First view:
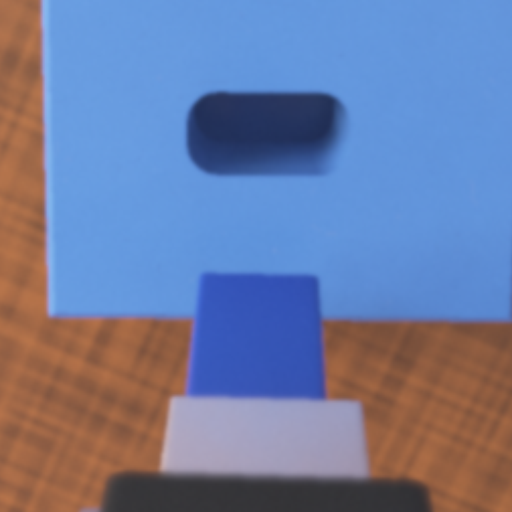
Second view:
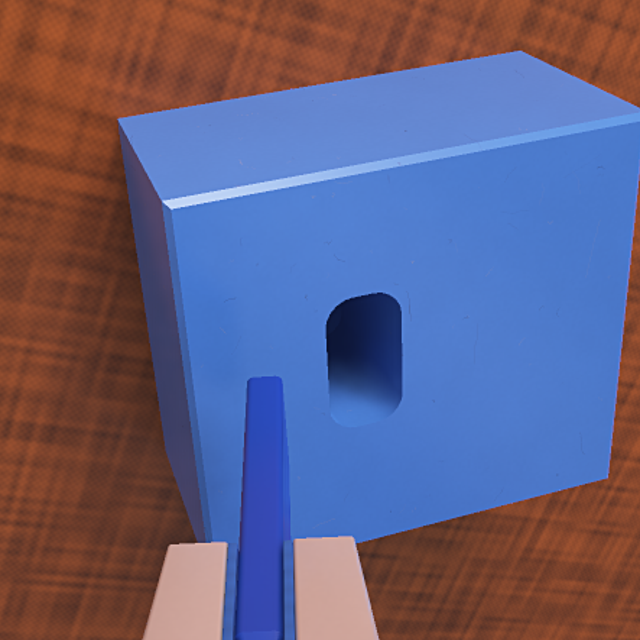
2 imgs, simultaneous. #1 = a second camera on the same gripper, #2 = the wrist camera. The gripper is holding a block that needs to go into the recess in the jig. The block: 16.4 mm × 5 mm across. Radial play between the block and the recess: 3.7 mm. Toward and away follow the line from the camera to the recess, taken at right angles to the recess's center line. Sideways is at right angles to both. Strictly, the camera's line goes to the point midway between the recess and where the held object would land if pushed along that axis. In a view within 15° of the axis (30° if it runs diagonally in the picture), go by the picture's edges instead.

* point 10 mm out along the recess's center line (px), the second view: (390, 396)

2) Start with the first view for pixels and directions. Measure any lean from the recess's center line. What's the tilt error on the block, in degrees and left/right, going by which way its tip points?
2° right

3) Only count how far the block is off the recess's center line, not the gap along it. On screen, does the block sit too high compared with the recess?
No
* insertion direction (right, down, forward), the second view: [-0.26, -0.43, 0.86]
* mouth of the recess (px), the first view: (268, 134)
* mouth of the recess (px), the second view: (365, 362)
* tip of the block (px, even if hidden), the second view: (268, 421)
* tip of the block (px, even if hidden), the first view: (258, 284)
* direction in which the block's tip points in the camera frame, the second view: [0.04, -0.45, 0.89]
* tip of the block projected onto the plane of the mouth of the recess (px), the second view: (247, 381)
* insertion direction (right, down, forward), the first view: [0.01, -0.16, 0.99]
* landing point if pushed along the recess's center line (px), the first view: (257, 261)
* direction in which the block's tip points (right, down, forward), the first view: [0.04, -0.45, 0.89]
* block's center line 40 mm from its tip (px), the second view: (266, 634)

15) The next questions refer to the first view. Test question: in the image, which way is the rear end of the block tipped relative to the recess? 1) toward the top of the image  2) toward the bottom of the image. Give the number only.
2

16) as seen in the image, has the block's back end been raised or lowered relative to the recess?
it's been lowered.
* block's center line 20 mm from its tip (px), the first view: (256, 380)
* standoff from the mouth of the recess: 0.0112 m

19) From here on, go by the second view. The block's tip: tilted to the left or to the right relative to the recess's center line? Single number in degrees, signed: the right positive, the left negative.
15
